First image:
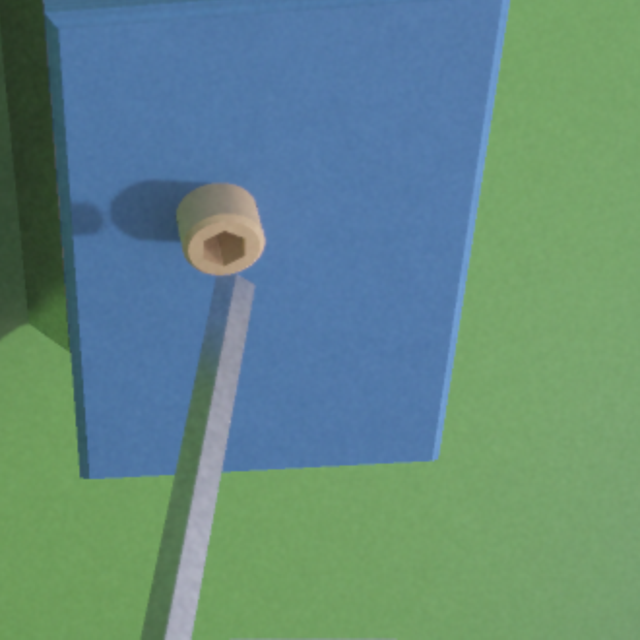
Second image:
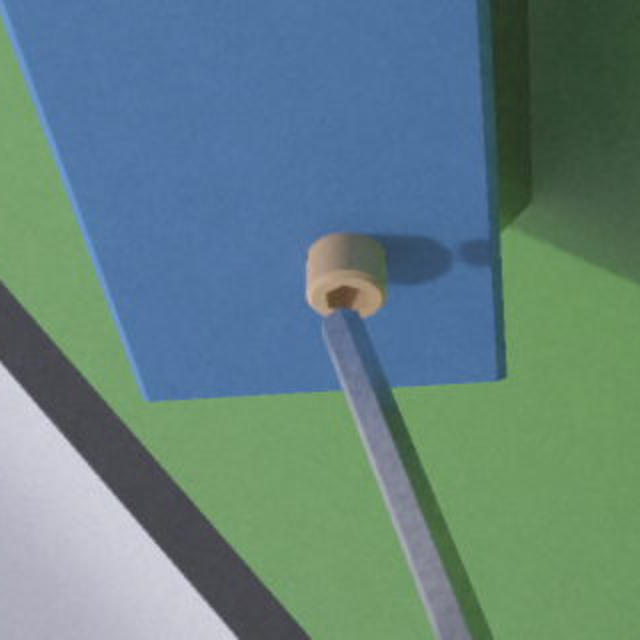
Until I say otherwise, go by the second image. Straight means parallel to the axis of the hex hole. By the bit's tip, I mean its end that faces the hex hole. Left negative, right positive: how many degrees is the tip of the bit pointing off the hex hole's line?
-16°
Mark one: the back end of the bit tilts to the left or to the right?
right
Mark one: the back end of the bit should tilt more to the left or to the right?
left
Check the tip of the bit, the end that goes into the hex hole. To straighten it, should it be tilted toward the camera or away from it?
Toward the camera
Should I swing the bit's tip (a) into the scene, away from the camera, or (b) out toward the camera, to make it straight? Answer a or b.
b
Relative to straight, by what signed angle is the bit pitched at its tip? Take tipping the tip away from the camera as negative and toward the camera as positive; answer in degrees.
-9°
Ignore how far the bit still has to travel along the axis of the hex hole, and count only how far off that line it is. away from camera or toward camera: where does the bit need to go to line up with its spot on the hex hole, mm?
away from camera, 1.1 mm
